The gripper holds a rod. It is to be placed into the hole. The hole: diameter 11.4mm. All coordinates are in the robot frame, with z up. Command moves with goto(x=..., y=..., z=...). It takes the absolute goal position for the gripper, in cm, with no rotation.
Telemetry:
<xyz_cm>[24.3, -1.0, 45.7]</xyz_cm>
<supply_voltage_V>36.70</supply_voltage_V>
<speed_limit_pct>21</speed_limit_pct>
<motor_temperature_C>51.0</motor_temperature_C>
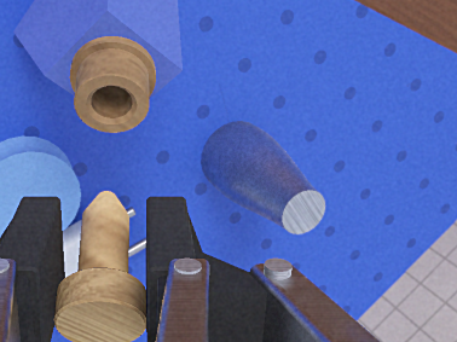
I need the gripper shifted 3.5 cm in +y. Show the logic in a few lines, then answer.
Now at [24.3, -1.0, 45.7]
Move by [0.0, 3.5, 0.0]
x: 24.3 + 0.0 = 24.3
y: -1.0 + 3.5 = 2.5
z: 45.7 + 0.0 = 45.7
Answer: goto(x=24.3, y=2.5, z=45.7)
